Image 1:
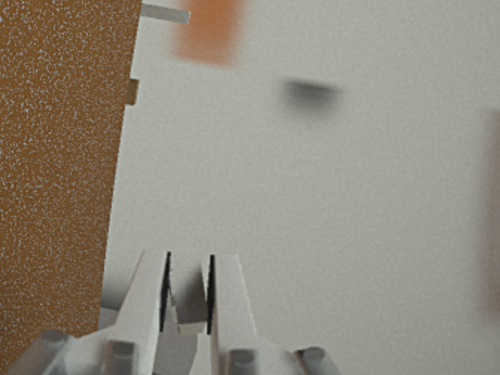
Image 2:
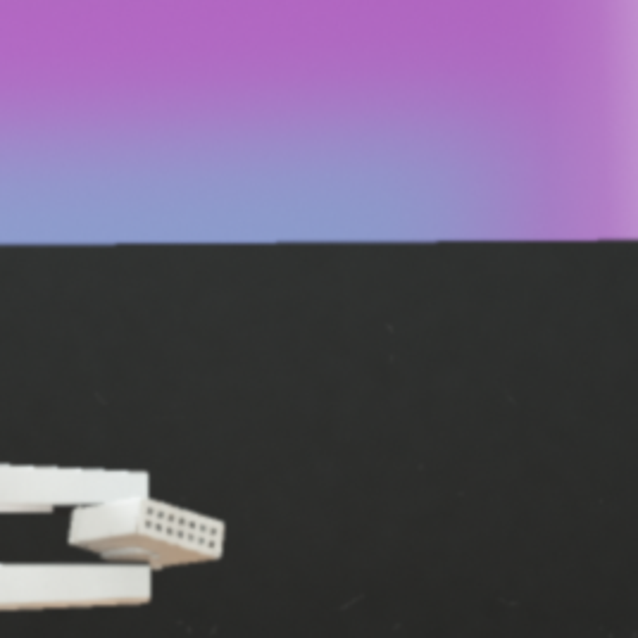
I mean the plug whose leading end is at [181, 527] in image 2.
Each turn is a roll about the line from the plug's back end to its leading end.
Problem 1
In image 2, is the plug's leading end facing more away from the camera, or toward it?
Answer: Toward
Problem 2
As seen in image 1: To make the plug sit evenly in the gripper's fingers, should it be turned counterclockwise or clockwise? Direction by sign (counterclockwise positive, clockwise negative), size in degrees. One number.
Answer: -10.6
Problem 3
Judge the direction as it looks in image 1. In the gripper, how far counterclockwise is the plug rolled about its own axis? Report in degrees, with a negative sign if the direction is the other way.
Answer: 10.6
